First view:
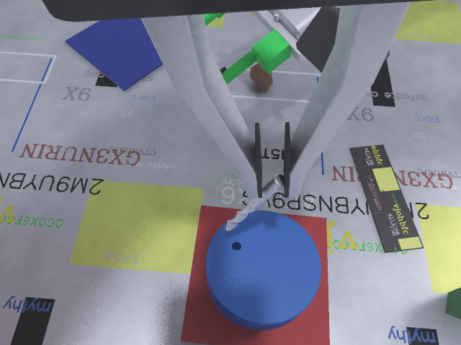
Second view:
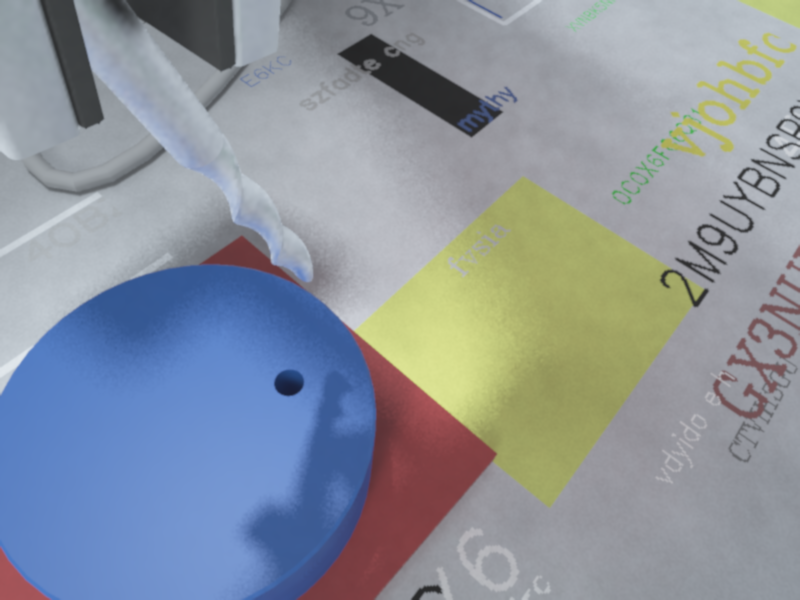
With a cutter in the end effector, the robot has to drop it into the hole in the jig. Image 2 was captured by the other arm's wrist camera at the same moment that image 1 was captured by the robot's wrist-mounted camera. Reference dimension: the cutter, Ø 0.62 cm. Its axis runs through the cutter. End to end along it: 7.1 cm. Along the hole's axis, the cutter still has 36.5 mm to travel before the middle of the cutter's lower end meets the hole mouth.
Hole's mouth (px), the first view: x=236, y=246
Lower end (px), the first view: x=228, y=226
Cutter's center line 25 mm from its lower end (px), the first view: x=243, y=212
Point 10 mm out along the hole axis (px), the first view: x=237, y=241
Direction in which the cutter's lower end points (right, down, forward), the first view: [-0.36, 0.44, 0.82]
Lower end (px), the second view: x=301, y=269
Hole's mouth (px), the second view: x=289, y=382
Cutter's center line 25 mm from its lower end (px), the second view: x=246, y=203
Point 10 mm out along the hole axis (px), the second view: x=285, y=361
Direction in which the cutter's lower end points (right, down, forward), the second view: [0.15, 0.31, 0.94]
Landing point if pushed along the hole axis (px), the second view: x=311, y=363
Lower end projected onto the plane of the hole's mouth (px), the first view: x=227, y=245
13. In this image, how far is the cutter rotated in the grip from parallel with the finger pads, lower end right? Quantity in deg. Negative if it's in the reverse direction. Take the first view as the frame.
-26.9
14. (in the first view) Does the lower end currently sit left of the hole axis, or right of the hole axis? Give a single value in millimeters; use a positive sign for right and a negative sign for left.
-6.6
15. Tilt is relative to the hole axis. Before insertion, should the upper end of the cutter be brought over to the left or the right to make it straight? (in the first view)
left
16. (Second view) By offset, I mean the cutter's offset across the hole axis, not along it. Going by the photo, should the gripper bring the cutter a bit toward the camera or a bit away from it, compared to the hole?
A bit toward the camera, 3.8 mm.
